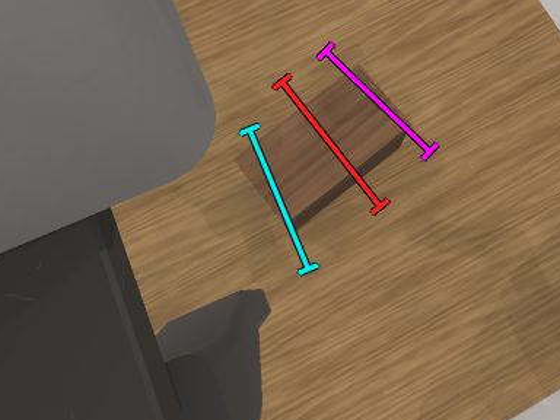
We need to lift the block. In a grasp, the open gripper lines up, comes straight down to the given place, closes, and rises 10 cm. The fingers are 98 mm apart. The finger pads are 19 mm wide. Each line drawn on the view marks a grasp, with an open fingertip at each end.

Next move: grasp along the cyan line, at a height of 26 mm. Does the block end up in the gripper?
Yes.
